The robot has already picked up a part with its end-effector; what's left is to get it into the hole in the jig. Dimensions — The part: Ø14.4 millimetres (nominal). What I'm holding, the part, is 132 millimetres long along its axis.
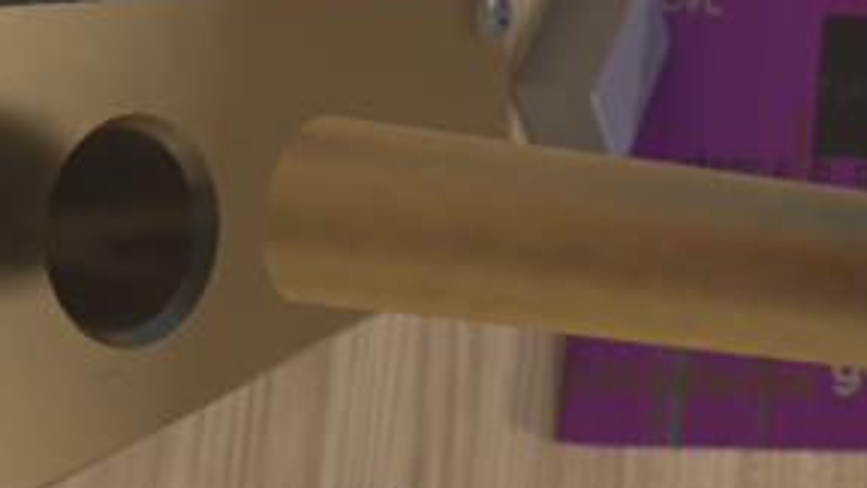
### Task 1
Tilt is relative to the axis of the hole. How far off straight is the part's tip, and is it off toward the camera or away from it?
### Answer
5°, toward the camera

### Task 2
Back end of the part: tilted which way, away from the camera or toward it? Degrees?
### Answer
Away from the camera, 5°

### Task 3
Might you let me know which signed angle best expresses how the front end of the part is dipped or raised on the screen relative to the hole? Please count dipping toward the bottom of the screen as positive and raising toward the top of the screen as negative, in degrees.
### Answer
-6°

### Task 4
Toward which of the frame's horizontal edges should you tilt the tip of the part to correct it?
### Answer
Toward the bottom edge

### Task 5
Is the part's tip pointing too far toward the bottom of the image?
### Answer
No

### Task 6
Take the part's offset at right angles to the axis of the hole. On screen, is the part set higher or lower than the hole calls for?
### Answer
higher

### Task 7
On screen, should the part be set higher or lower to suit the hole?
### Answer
lower

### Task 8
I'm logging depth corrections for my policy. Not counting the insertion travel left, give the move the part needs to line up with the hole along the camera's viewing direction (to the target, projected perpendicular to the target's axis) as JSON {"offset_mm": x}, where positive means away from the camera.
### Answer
{"offset_mm": -2}

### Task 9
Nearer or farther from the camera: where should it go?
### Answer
nearer

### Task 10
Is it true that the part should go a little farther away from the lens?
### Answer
No
